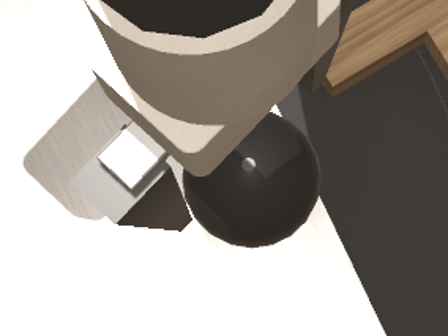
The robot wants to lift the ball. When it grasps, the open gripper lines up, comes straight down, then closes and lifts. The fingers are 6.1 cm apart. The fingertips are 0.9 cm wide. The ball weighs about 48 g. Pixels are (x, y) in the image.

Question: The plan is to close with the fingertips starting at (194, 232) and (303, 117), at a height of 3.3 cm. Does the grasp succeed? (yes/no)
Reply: yes
